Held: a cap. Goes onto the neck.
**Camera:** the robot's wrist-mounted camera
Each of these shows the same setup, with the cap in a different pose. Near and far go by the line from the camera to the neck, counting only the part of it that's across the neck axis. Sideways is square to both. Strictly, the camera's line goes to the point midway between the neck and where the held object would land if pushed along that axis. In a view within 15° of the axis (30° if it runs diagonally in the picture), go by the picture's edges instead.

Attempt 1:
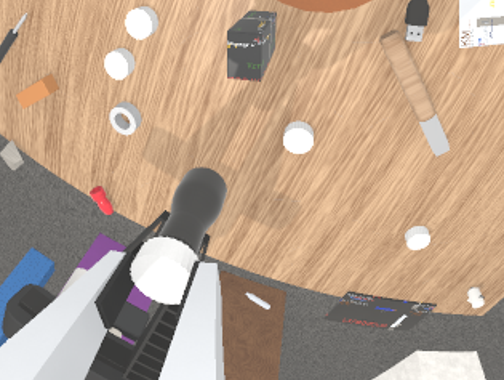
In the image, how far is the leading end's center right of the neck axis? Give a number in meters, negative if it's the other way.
0.0000

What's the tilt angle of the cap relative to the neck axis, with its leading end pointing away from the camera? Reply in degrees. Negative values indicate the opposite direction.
0.0

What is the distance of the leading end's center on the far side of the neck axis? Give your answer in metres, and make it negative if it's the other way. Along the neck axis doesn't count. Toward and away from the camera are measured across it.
0.0000

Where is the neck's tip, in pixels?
(174, 252)

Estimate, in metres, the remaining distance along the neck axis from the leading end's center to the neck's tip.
0.0069 m

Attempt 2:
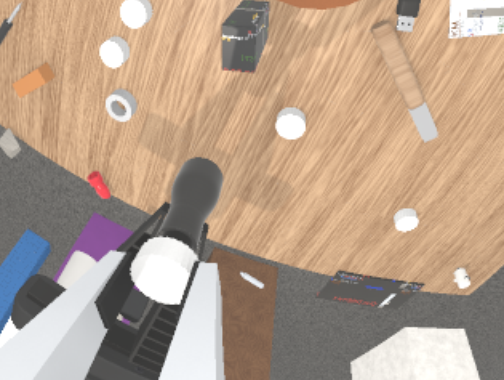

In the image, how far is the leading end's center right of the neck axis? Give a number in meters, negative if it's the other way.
0.0000

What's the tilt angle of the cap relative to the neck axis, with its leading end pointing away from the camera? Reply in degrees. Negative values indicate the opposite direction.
3.1

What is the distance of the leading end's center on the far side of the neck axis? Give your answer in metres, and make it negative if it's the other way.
-0.0031

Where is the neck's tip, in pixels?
(176, 243)

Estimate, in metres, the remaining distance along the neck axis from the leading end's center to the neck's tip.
0.0158 m

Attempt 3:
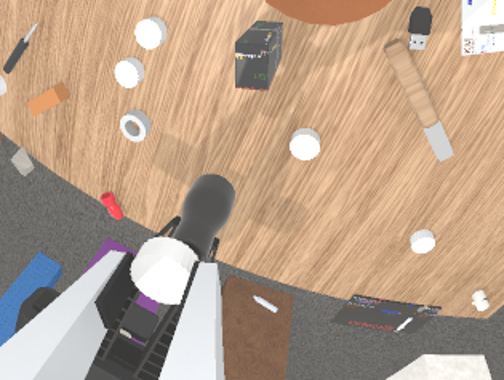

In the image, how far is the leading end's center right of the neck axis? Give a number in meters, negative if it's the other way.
-0.0044

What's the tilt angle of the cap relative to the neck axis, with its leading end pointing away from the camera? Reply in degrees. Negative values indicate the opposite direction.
-0.1

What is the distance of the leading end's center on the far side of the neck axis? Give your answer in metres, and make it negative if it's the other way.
-0.0040

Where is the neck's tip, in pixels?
(185, 255)

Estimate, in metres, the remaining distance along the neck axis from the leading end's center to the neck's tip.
0.0133 m

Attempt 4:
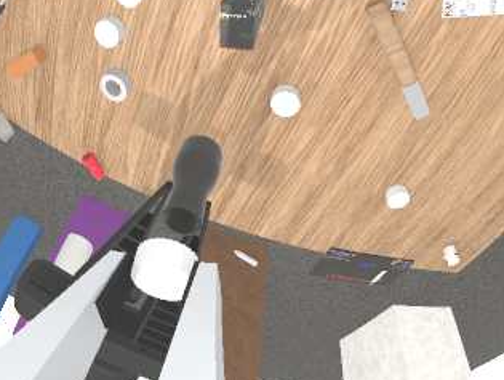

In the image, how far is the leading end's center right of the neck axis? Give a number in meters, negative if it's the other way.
-0.0013

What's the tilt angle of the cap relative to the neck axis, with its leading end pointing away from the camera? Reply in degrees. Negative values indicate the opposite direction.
-6.2

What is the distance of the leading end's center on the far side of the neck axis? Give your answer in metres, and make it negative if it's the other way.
0.0026

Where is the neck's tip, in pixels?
(181, 221)

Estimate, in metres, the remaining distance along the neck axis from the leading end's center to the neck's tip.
0.0220 m

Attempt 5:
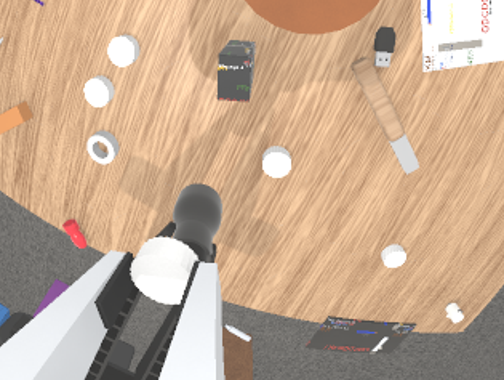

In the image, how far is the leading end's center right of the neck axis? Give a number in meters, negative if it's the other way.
-0.0068

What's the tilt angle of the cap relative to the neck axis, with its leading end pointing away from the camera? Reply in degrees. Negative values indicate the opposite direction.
-9.5

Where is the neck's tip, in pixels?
(189, 257)

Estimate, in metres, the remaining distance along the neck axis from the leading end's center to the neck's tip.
0.0077 m
